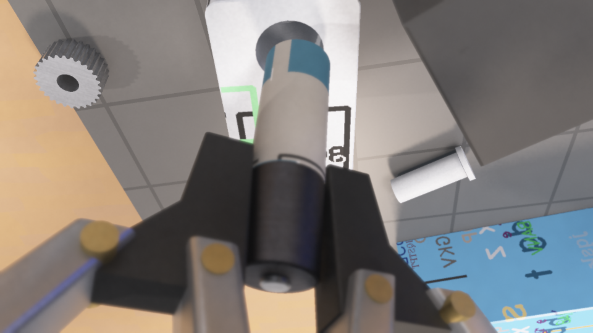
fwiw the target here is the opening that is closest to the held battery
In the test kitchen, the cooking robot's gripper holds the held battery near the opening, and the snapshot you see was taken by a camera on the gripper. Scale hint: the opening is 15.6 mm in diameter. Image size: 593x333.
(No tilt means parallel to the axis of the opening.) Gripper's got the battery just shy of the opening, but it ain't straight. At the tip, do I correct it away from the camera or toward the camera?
Away
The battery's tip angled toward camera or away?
toward
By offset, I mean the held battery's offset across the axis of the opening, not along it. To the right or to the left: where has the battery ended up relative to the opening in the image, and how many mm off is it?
To the right, 2 mm
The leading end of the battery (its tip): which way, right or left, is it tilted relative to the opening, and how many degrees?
Right, 6.7°
